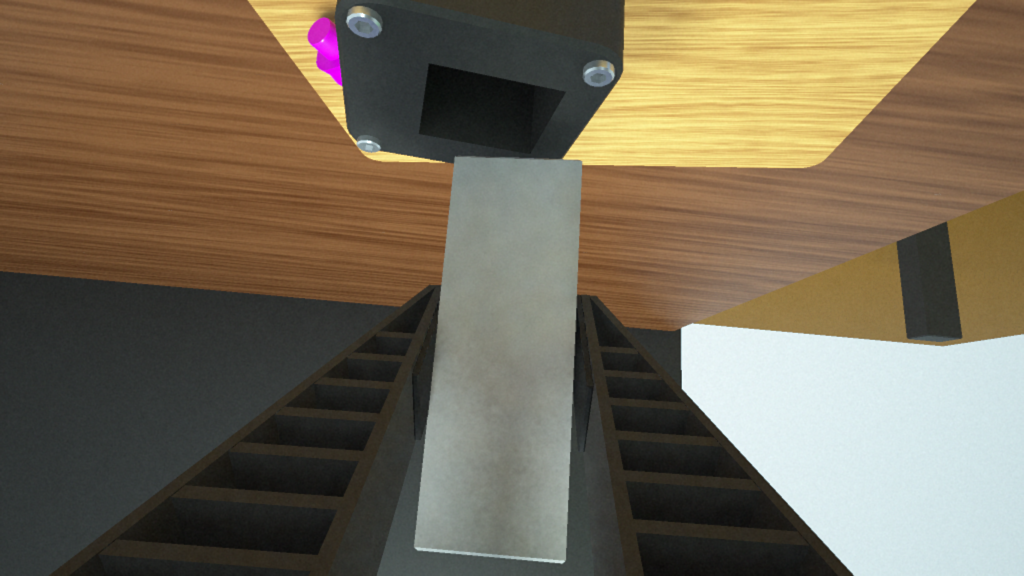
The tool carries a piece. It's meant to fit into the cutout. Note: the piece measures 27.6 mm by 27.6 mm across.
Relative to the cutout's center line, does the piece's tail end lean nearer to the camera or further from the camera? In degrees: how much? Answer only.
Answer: 0°
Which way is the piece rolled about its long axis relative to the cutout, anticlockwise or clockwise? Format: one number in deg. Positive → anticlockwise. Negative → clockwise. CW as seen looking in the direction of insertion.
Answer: 17
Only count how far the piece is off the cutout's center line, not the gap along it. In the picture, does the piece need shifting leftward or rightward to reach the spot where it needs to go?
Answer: It needs shifting leftward.
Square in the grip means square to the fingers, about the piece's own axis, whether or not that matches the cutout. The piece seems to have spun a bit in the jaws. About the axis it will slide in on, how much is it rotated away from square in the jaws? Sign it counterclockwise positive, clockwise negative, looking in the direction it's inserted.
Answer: 3°
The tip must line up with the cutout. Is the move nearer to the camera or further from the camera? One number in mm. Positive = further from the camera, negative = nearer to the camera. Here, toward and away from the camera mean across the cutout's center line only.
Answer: -11.9
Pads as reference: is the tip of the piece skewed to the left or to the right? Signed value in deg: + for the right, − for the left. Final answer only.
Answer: 0
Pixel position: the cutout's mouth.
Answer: (486, 114)
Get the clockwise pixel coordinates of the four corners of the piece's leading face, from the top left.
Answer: (458, 155), (579, 159), (573, 207), (473, 203)
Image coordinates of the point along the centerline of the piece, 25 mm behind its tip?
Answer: (513, 284)
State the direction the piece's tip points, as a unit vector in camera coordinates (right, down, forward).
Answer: [0.07, -0.97, 0.24]
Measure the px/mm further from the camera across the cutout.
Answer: 2.5
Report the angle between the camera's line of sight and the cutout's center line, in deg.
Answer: 58
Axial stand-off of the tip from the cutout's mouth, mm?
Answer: 10.4 mm
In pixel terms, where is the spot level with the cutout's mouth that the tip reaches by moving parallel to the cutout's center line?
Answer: (523, 144)
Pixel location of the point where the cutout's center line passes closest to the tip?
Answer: (482, 157)
